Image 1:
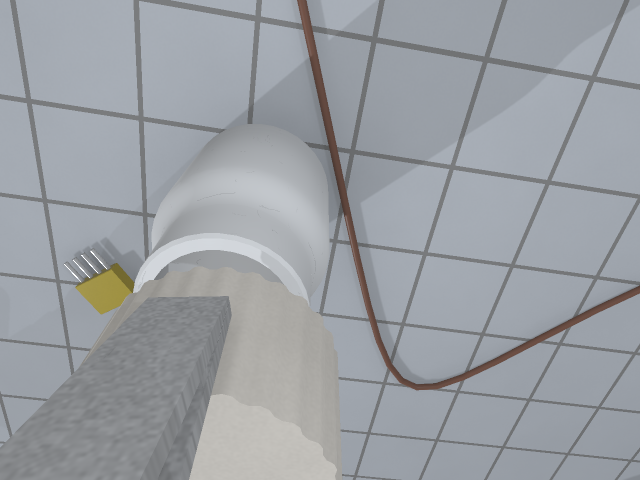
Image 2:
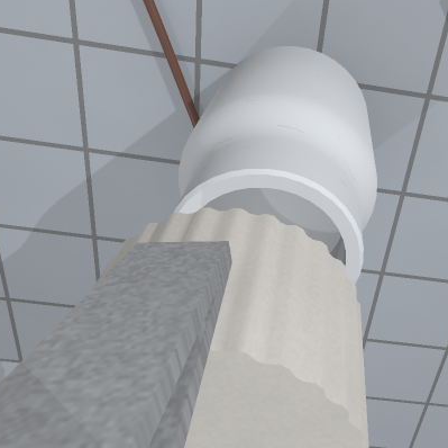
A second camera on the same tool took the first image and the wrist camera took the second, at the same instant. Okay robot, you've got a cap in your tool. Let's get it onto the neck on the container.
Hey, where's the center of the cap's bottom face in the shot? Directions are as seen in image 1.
[224, 362]
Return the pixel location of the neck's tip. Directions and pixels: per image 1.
[221, 312]
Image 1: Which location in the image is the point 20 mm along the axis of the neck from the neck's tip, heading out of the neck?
[204, 367]
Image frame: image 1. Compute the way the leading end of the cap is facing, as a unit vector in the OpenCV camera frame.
[-0.01, -0.49, 0.87]
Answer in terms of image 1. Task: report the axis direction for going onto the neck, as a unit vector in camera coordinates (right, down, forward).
[-0.01, -0.49, 0.87]
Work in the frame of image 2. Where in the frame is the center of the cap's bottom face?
[233, 315]
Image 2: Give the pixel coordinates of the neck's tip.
[265, 257]
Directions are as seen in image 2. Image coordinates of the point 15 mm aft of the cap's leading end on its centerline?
[218, 376]
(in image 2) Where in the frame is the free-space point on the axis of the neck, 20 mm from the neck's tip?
[252, 320]
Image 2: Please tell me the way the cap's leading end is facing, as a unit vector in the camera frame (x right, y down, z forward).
[-0.01, -0.49, 0.87]
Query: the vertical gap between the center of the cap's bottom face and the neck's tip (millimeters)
18.6
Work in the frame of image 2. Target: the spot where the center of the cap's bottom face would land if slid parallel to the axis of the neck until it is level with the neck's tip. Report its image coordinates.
[247, 258]
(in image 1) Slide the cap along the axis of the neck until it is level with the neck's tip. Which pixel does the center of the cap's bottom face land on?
[237, 311]
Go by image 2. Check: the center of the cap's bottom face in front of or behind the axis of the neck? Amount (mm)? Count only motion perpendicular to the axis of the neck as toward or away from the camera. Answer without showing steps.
1.2 mm behind
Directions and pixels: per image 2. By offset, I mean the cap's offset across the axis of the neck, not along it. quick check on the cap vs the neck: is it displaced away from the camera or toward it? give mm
away from the camera, 1.2 mm
